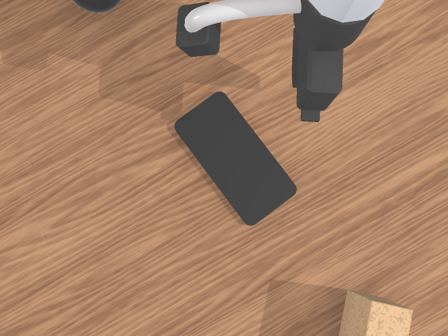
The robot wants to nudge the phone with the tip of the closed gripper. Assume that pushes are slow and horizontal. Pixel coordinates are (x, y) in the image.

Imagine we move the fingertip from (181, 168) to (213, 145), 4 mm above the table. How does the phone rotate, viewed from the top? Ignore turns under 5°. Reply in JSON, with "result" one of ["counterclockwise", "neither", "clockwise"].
{"result": "clockwise"}
